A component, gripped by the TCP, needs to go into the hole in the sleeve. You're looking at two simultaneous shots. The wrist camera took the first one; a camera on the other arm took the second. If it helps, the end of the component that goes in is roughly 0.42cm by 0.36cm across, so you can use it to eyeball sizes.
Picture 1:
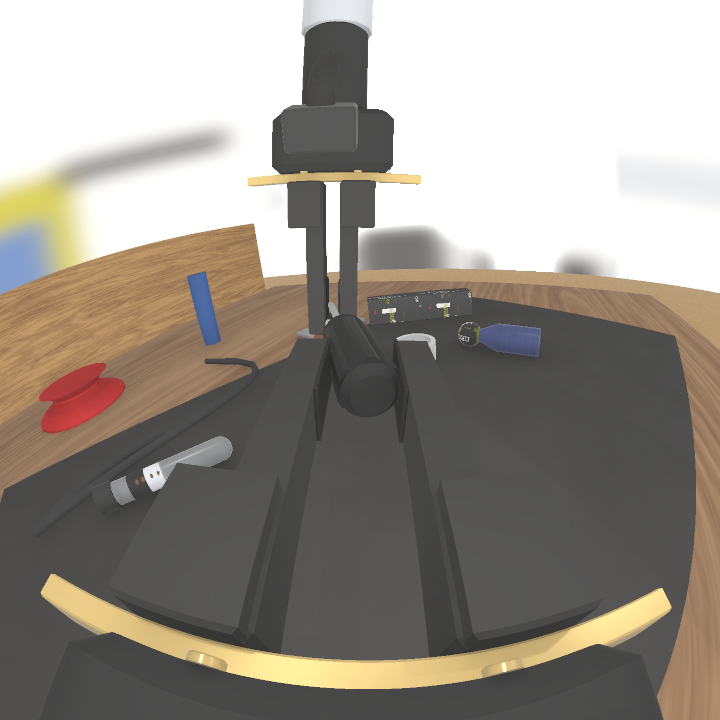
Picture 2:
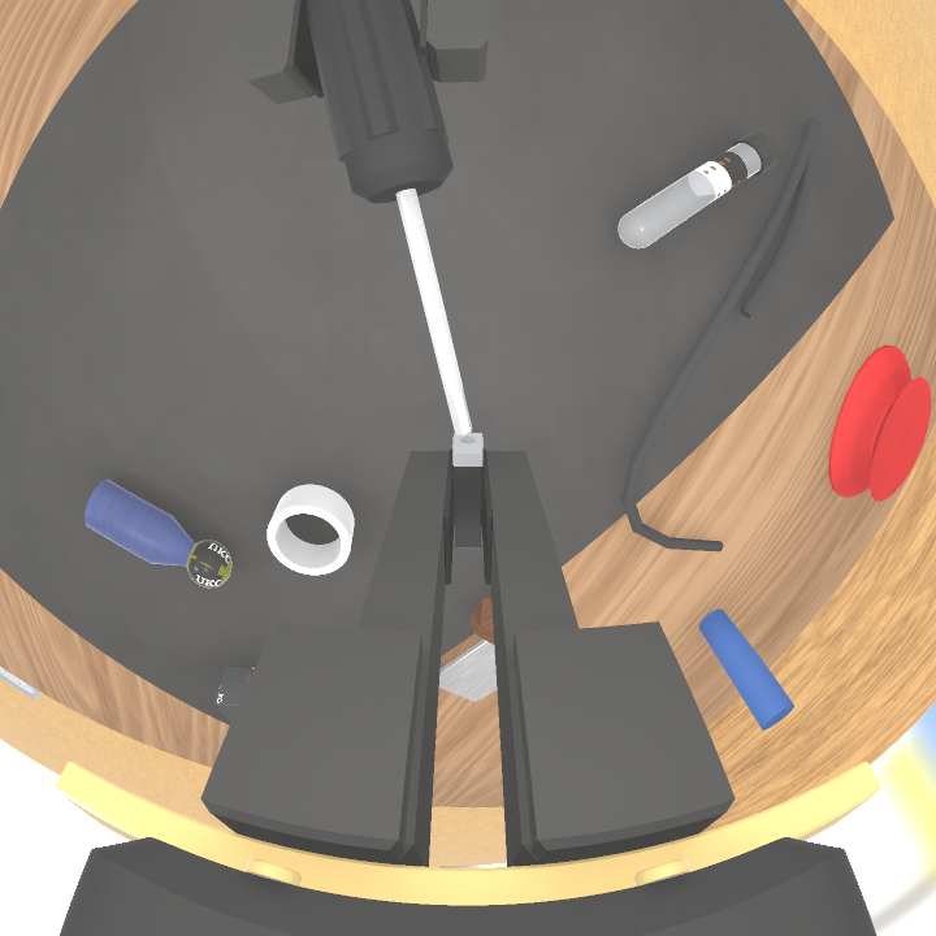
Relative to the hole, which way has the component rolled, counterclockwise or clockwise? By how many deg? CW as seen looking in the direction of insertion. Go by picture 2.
Unclear from this view: somewhere between 18 deg clockwise and 15 deg counterclockwise. A closer look or another angle would help.
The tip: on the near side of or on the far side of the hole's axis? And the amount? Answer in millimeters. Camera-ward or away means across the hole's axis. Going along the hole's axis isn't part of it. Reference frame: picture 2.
19 mm to the near side
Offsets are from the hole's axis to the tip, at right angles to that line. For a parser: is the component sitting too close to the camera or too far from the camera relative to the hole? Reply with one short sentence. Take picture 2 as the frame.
It is too close to the camera.
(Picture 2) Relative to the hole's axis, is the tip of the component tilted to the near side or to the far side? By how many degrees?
5 deg to the near side
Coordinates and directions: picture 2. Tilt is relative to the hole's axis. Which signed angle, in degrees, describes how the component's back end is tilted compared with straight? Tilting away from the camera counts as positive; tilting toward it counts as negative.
+5°
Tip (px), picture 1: (330, 304)
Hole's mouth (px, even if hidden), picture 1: (331, 327)
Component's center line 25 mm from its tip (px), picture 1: (335, 315)
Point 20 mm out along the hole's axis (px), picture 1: (328, 335)
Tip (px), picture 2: (464, 432)
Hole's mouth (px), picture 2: (468, 440)
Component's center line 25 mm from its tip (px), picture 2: (438, 325)
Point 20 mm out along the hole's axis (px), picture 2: (468, 372)
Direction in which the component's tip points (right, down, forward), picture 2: [0.22, 0.88, 0.43]
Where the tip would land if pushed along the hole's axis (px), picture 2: (464, 475)
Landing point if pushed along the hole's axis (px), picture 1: (332, 301)
